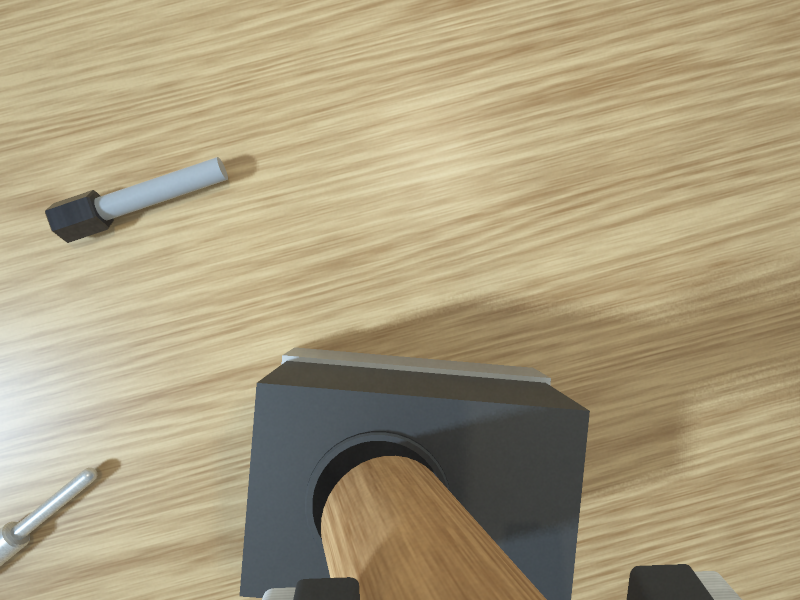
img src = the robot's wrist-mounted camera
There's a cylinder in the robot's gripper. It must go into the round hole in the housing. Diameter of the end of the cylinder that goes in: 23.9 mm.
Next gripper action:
Tilt the cylinder's tail end 14° left, pivoting on its leading end. Shift the cylinder 1.3 mm left and 0.9 mm closer to the camera. Then guide it straight in.
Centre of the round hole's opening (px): [378, 505]
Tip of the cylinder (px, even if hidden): [384, 516]
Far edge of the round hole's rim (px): [375, 570]
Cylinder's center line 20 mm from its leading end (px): [415, 575]
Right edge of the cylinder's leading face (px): [436, 512]
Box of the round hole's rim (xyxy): [312, 440, 443, 570]
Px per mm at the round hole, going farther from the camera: 5.2
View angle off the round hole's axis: 23°
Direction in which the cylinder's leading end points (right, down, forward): [-0.25, -0.03, 0.97]
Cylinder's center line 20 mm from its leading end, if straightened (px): [382, 577]
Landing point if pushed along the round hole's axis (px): [384, 510]
